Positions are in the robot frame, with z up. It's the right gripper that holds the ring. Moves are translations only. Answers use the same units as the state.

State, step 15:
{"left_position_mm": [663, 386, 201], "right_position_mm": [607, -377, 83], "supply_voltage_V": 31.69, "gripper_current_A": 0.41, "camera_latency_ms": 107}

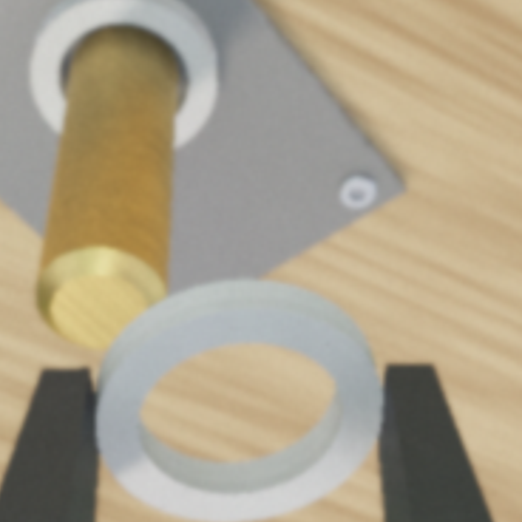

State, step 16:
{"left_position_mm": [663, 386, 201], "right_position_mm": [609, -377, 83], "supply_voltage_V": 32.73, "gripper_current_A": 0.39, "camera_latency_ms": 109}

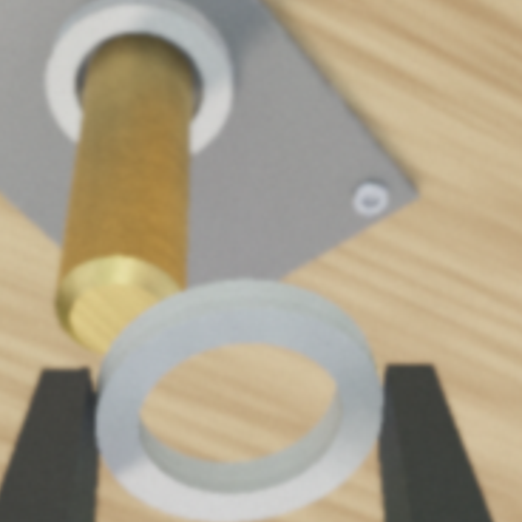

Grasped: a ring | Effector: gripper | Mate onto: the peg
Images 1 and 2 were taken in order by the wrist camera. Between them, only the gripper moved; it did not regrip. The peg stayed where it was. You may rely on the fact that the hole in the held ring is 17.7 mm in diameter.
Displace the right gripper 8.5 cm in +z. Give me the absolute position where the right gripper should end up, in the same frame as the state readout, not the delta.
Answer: [609, -377, 168]

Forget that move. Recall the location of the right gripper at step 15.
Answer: [607, -377, 83]
